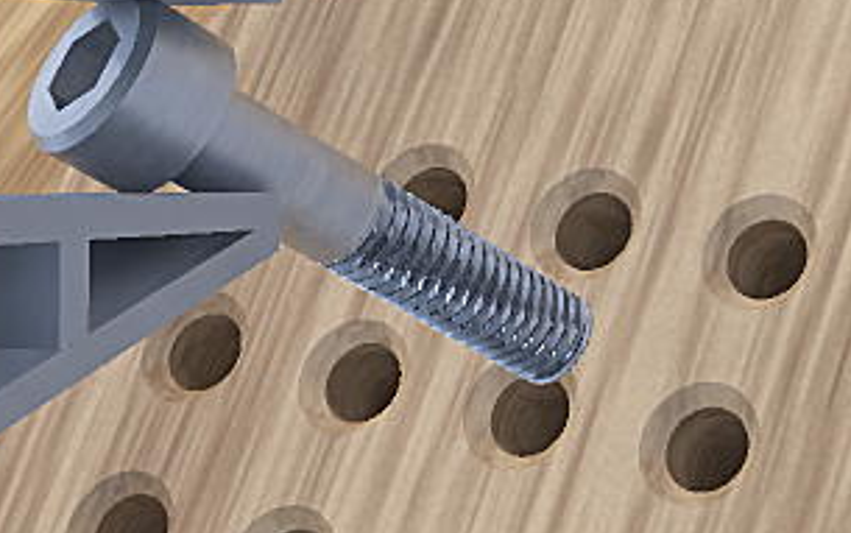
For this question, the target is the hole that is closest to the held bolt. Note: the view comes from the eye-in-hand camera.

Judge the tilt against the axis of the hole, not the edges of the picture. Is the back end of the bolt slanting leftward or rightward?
It slants leftward.

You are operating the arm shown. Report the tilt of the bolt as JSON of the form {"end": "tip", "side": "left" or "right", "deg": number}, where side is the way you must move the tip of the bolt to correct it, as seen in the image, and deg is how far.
{"end": "tip", "side": "left", "deg": 19}

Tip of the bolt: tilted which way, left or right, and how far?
19° to the right

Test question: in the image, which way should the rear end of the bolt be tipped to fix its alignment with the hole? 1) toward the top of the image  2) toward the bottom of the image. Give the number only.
2
